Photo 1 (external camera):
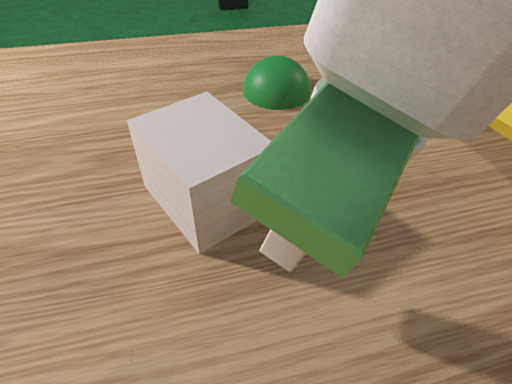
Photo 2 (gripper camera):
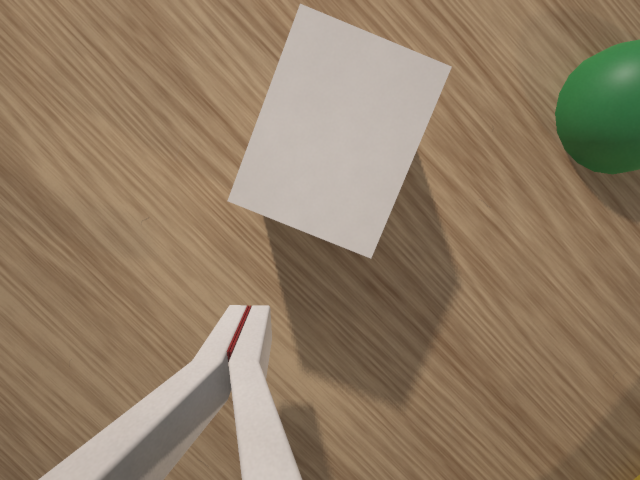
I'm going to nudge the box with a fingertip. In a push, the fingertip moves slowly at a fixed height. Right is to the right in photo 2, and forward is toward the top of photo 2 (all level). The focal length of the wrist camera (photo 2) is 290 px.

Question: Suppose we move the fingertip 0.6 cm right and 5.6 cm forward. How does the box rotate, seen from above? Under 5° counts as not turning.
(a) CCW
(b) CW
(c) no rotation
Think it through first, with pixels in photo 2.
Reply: The push goes from [250, 322] to [264, 172].
In photo 2, it goes mostly up.
The center of mass is at [334, 152]. Projected to the push's height, it's at [335, 146].
The push's line passes left of the center of mass.
Pushing up, left of the center of mass, turns it clockwise.
Answer: b

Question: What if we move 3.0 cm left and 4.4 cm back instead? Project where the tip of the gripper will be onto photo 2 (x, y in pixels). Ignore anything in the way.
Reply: [178, 431]
